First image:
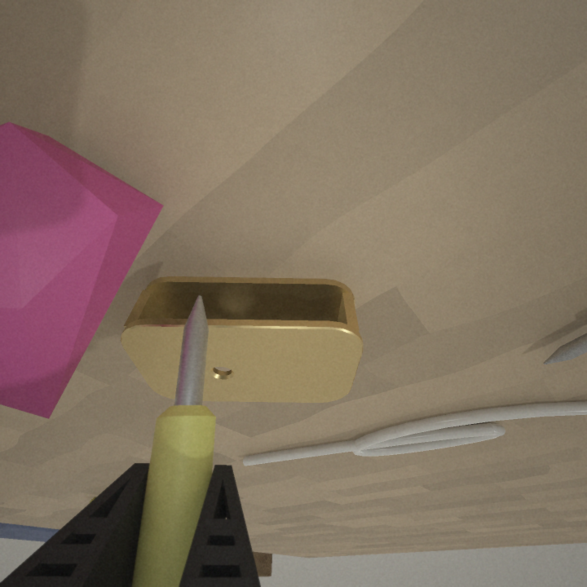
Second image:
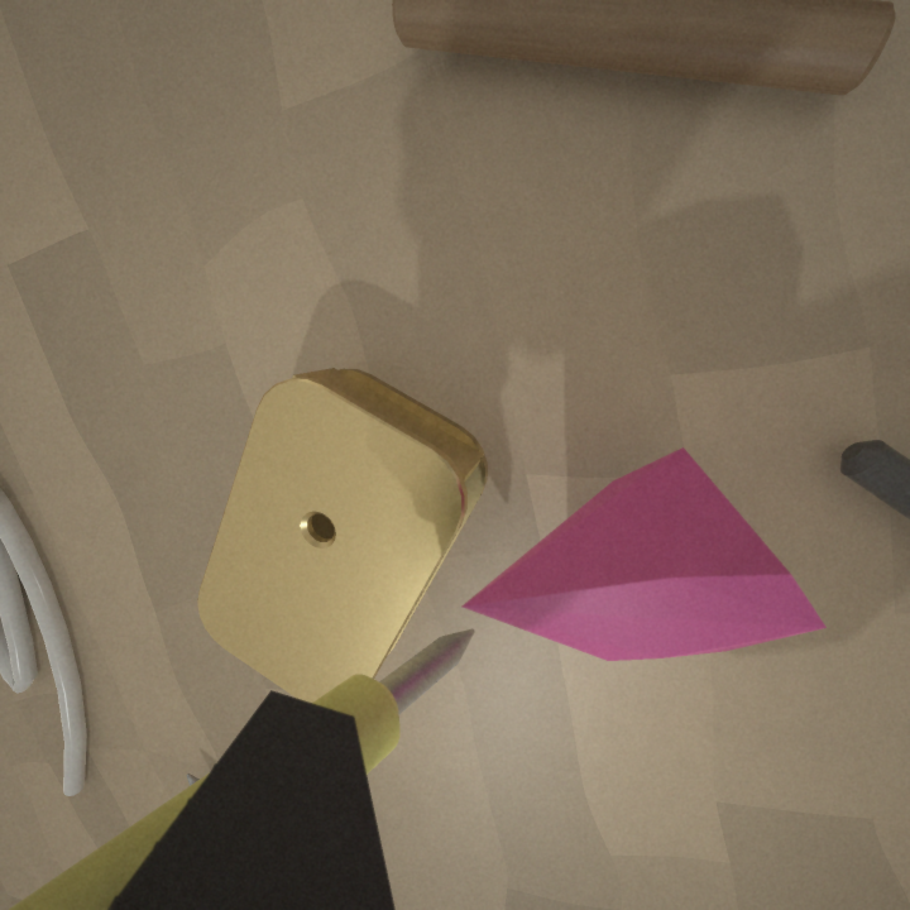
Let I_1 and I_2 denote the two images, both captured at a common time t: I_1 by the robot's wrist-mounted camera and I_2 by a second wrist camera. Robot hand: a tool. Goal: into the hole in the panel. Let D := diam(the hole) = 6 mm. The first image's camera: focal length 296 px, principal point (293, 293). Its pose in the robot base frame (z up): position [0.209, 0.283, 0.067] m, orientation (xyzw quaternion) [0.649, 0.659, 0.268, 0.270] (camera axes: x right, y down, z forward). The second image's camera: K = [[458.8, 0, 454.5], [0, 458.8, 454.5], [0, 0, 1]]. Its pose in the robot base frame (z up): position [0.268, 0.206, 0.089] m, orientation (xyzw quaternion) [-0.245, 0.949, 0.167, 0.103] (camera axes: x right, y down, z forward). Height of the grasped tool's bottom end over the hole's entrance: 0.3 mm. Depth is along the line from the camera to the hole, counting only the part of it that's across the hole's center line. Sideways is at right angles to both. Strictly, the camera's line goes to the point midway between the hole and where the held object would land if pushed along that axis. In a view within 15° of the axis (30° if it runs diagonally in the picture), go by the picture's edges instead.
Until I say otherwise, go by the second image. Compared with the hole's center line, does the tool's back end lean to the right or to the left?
Left
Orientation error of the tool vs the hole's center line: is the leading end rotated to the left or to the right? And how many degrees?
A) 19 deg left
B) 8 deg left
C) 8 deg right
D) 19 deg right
D
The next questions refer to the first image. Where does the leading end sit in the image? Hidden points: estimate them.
(199, 296)
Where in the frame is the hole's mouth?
(221, 373)
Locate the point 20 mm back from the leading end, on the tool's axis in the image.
(190, 386)
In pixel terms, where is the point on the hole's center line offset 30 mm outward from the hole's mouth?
(199, 484)
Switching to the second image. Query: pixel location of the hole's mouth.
(318, 530)
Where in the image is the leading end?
(472, 630)
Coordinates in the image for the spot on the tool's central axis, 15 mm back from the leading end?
(420, 672)
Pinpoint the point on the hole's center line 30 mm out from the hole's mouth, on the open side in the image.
(191, 625)
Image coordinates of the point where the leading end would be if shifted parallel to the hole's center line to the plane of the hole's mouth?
(473, 629)
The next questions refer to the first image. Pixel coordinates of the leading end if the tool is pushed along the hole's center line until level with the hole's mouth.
(200, 295)
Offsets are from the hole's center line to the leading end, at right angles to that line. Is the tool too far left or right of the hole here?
left
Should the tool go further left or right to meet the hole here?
right
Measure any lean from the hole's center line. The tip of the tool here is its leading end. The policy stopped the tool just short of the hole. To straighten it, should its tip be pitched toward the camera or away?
Its tip should be pitched away from the camera.
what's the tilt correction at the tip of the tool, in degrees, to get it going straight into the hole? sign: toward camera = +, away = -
-18°
